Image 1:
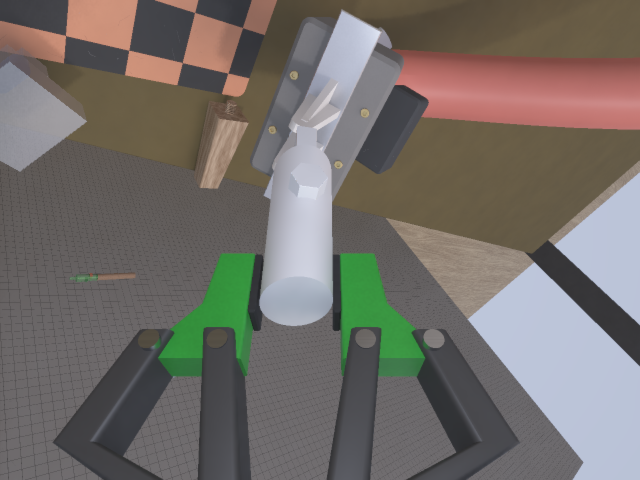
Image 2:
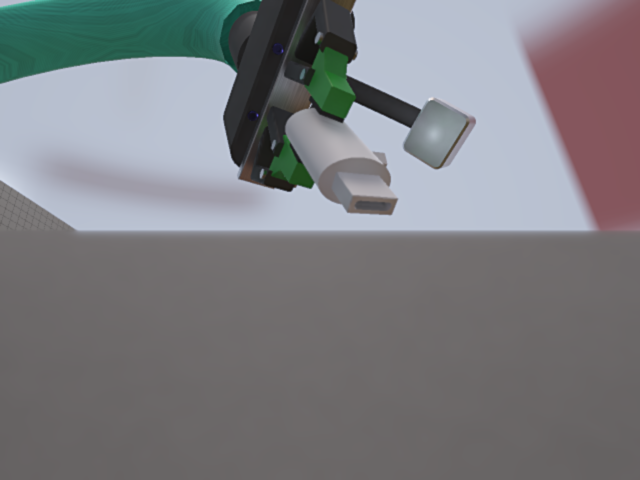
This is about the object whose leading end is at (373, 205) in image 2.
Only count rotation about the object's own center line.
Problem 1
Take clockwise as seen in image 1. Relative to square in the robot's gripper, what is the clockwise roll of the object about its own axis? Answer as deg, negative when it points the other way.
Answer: 11
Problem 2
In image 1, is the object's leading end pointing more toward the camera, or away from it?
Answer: away
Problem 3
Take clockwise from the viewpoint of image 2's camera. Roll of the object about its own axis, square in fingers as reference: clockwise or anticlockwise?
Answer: anticlockwise
